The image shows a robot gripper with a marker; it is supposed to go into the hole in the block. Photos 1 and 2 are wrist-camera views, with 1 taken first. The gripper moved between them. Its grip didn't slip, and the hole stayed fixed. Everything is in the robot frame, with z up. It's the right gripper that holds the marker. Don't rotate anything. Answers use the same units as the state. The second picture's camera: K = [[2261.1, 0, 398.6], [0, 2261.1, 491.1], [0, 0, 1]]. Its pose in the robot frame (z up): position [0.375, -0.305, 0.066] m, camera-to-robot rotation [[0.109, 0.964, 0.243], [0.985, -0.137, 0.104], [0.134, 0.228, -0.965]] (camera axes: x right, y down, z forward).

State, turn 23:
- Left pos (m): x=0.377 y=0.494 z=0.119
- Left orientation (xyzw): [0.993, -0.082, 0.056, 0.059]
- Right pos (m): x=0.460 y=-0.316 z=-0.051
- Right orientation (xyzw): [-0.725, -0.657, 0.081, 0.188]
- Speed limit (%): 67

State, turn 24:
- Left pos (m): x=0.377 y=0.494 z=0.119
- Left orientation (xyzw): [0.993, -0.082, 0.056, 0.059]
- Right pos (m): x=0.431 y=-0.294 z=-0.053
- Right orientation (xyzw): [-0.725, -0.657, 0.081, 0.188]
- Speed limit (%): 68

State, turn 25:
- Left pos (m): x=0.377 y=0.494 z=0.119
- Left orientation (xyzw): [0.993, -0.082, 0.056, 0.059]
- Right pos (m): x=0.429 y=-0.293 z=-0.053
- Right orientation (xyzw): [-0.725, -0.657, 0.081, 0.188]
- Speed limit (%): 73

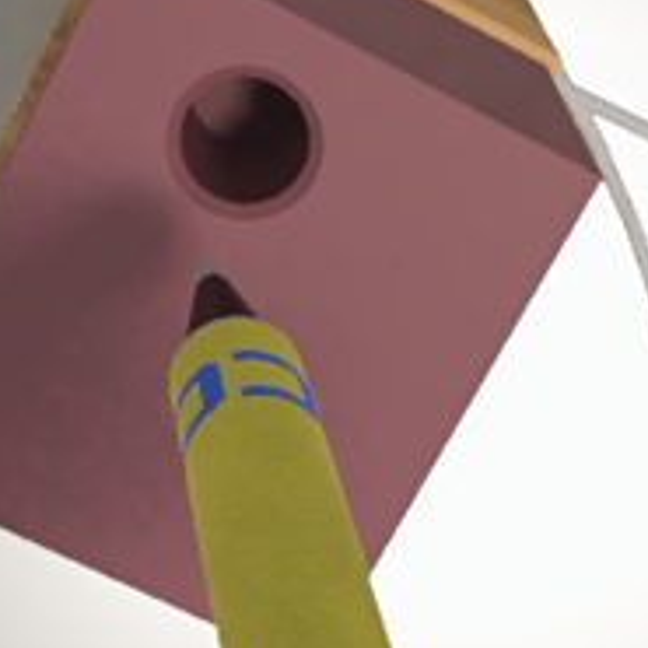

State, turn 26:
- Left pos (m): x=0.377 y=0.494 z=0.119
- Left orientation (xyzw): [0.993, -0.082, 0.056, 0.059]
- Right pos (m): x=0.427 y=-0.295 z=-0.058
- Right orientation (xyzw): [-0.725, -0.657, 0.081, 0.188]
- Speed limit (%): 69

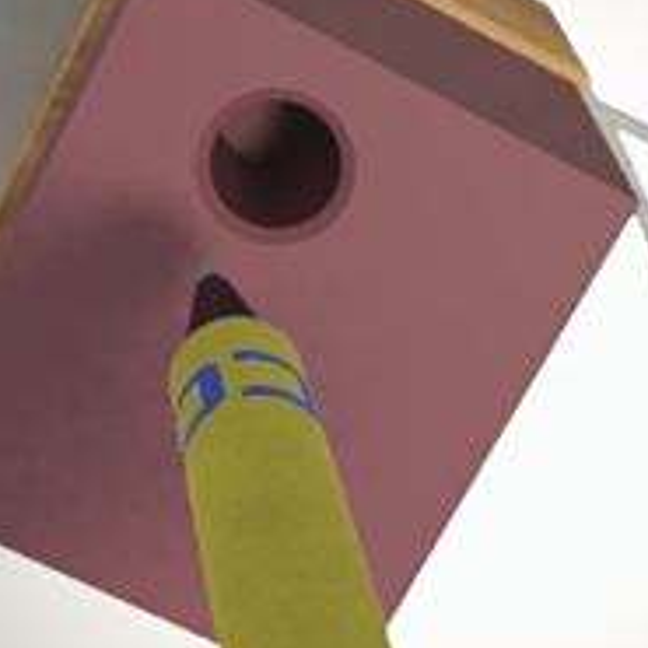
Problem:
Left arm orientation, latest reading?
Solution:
[0.993, -0.082, 0.056, 0.059]
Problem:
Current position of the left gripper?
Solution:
x=0.377 y=0.494 z=0.119
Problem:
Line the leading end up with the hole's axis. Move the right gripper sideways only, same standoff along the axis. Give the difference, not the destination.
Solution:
x=-0.007 y=0.007 z=0.002
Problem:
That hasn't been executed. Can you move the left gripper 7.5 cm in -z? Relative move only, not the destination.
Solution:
x=0.000 y=0.000 z=-0.075
